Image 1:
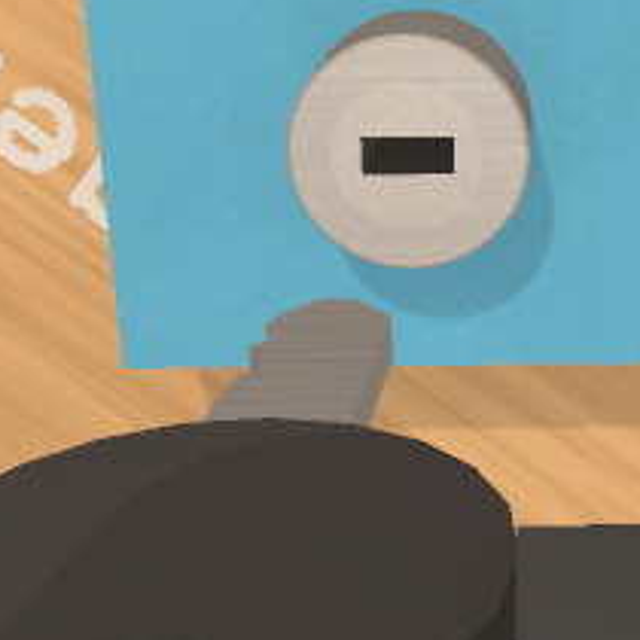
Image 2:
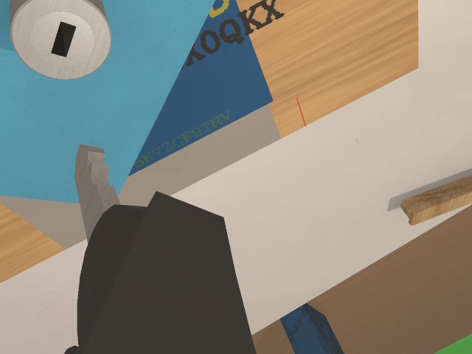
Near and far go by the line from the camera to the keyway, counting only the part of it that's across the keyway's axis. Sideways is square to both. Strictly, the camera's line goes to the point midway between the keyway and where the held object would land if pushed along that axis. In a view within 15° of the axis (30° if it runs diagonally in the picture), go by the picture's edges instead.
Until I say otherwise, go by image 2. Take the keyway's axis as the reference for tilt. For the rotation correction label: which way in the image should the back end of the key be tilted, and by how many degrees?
Left, 2°
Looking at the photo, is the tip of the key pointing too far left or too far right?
It's pointing too far left.
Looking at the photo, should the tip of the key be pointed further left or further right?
It should be pointed further right.
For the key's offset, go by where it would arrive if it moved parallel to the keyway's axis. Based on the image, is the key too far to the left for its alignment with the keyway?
No
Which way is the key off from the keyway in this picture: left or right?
right
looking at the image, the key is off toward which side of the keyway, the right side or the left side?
the right side
